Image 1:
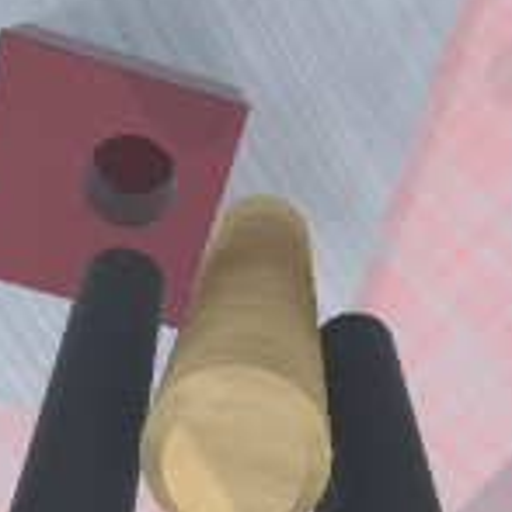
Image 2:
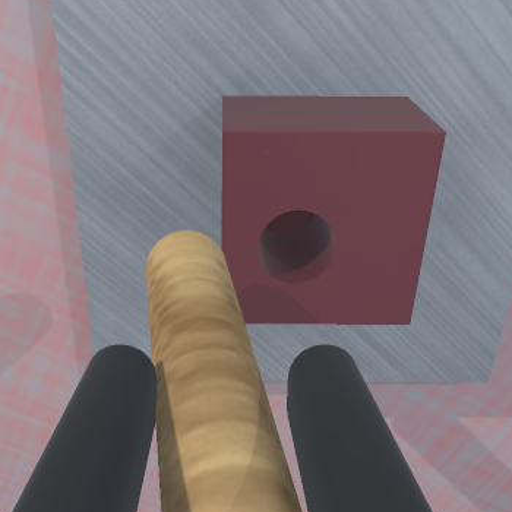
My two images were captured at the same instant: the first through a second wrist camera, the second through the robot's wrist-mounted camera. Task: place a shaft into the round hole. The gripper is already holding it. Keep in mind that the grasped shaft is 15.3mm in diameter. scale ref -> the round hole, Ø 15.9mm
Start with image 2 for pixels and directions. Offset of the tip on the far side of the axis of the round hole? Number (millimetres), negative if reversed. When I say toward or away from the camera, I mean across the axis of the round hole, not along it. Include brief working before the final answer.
Tip at [185, 265], round hole at [296, 248]
Gap along the axis ≈ 11.0 mm
Pushed straight in, it lands at [188, 243]
Its miss has a component of 12.5 px nearer to the camera
Scale that way ≈ 4.64 px/mm
Offset = 12.5 / 4.64 = 2.7 mm
Answer: -2.7
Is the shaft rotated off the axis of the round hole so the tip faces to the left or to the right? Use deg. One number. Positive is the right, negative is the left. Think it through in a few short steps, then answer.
Tip at [185, 265]
50 mm back along its center line: [212, 415]
If it were straight, that would be at [169, 416]
The difference has a component of 43.3 px to the right
At about 7.48 px/mm, that's 43.3 / 7.48 = 5.8 mm
Its rear end leans asin(5.8 / 50) = 7° that way, so its tip points to the left
Answer: -7
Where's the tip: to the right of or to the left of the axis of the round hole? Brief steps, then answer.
Tip at [185, 265], round hole at [296, 248]
Gap along the axis ≈ 11.0 mm
Pushed straight in, it lands at [188, 243]
Its miss has a component of 108.0 px to the left
Scale that way ≈ 4.85 px/mm
Offset = 108.0 / 4.85 = 22.3 mm
Answer: Left
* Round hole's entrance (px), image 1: [129, 182]
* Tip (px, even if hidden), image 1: [261, 239]
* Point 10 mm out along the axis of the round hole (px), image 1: [126, 194]
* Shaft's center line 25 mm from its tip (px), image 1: [257, 279]
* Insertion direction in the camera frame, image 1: [-0.06, -0.25, 0.97]
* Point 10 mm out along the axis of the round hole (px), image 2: [301, 267]
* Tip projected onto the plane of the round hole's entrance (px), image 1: [256, 224]
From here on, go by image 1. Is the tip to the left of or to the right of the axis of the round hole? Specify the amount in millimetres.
21.1 mm right
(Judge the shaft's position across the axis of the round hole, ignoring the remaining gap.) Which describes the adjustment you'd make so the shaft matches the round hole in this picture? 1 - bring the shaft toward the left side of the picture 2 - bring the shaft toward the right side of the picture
1
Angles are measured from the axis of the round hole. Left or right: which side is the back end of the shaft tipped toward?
Left
